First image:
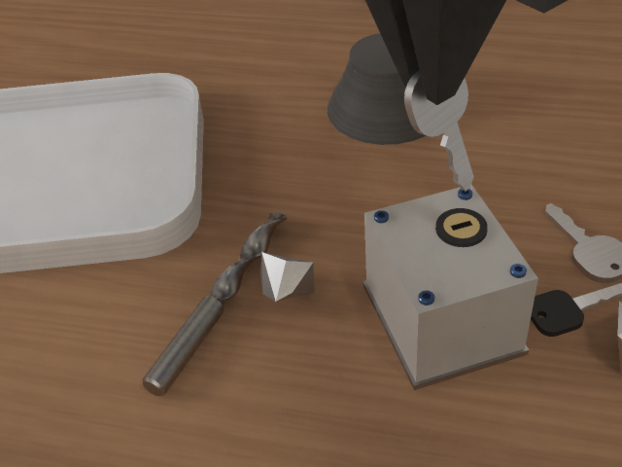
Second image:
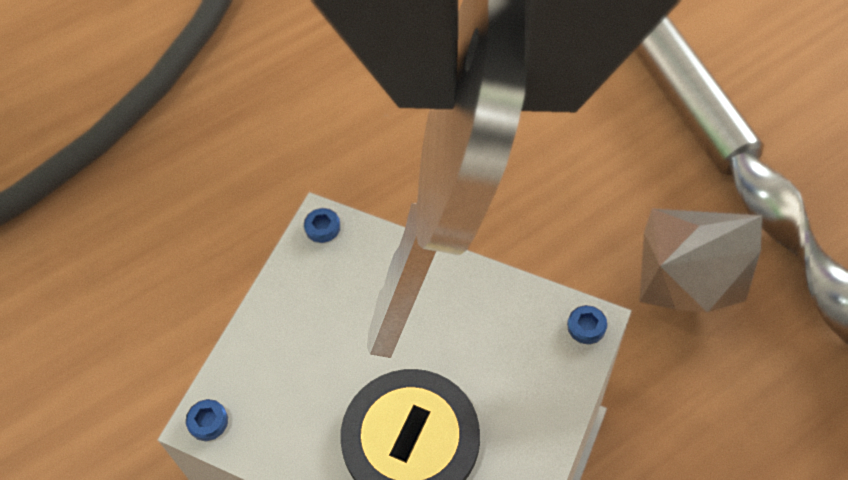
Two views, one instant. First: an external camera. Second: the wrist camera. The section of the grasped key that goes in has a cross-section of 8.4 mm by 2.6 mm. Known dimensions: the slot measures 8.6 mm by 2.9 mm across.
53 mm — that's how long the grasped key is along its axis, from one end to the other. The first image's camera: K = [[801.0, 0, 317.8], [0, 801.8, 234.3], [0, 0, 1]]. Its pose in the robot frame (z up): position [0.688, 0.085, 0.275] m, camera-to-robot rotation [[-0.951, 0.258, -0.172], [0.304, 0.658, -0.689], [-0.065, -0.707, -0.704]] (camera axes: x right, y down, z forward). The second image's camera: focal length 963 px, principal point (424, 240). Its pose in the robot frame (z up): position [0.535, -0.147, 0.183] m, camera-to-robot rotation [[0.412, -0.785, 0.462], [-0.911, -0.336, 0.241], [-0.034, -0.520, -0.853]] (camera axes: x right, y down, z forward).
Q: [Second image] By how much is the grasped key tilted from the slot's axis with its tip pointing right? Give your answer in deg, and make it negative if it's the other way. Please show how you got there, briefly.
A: Tip at (377, 341)
50 mm back along its center line: (498, 36)
If it were straight, that would be at (332, 80)
The difference has a component of 174.7 px right
At about 11.69 px/mm, that's 174.7 / 11.69 = 14.9 mm
Its back end leans asin(14.9 / 50) = 17° that way, so its tip points left
Answer: -17
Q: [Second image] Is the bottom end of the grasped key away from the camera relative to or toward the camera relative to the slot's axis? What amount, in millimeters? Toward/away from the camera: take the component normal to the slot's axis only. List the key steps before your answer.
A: The second image: tip at (377, 341), slot at (410, 433)
The first image: tip at (465, 188), slot at (461, 225)
Let g be the gap along the axis, d the offset away from the second image's camera, and s the offset to the right in the second image
s ≈ -2.4 mm
In the second image it looks 11.9 mm out along the axis: 0.35 g + 0.94 d + 0.02 s = 11.9
In the first image it looks 14.1 mm out along the axis: 0.72 g - 0.61 d + 0.33 s = 14.1
Solving: g = 23.9 mm, d = 3.8 mm
Answer: away, 3.8 mm
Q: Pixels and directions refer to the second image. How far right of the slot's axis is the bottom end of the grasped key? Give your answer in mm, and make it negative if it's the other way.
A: -2.4
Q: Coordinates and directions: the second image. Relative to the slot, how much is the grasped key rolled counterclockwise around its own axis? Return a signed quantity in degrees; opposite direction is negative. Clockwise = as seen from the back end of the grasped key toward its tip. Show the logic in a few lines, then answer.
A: Across its tip, its midline runs from (367, 339) to (387, 342)
Matched to the slot, that would run from (368, 336) to (386, 345)
So it's rolled about 21° counterclockwise
Answer: 21
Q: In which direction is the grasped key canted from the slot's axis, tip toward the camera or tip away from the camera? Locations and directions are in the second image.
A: toward
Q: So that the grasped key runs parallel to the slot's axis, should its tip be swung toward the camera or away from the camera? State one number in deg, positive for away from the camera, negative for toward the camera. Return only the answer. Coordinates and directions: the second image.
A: 5
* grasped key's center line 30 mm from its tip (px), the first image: (444, 122)
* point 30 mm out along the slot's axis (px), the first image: (466, 168)
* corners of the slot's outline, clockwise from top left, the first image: (450, 225), (469, 220), (473, 225), (453, 230)
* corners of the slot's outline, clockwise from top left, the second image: (413, 404), (431, 411), (406, 463), (388, 455)
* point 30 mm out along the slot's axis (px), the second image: (398, 345)
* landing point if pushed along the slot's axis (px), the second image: (389, 411)
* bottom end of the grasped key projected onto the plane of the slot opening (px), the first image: (461, 233)
